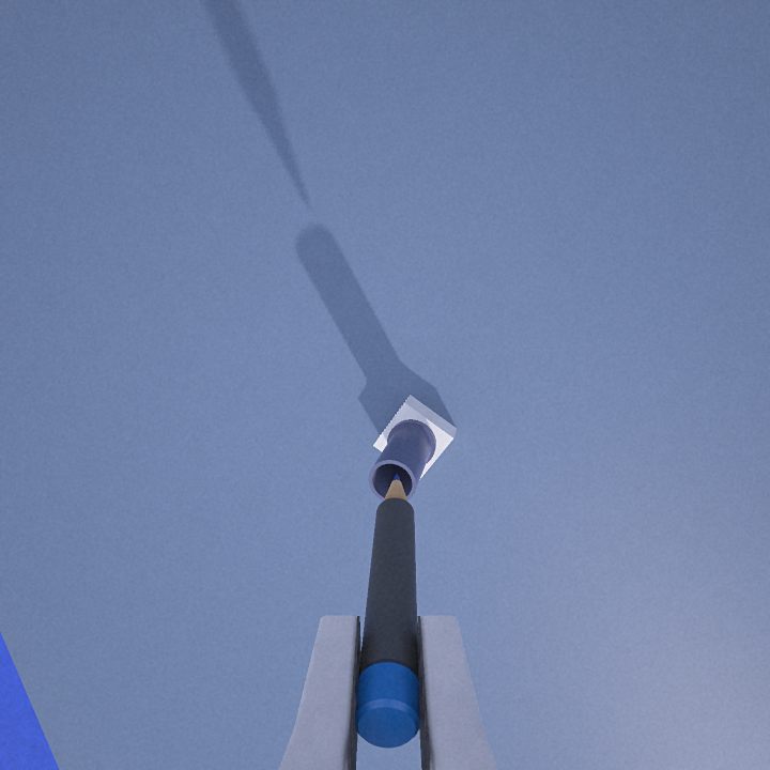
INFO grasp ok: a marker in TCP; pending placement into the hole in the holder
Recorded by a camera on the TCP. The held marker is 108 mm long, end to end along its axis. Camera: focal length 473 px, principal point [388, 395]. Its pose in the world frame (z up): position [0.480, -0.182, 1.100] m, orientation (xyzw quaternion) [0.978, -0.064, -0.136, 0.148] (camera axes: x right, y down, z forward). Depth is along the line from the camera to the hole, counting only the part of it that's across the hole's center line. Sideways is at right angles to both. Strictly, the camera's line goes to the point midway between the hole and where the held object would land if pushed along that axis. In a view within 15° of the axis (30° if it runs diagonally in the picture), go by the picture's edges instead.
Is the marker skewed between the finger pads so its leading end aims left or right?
right

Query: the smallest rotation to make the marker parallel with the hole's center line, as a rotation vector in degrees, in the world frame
[-3, -12, 0]

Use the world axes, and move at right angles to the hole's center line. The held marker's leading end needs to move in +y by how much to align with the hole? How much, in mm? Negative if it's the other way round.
-6

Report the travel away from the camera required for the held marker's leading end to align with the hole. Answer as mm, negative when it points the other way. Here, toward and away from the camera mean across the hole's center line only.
8

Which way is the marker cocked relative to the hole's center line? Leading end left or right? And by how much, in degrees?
12 degrees left

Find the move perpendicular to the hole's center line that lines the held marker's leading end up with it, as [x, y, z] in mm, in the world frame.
[-4.9, -6.4, 0.0]

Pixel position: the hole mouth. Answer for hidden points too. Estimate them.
[392, 482]

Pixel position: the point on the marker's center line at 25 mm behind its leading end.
[395, 508]

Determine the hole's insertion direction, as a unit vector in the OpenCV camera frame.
[0.25, -0.31, 0.92]

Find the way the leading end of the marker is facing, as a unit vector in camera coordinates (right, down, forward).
[0.04, -0.33, 0.94]

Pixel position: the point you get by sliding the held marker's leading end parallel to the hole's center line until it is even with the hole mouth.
[400, 468]
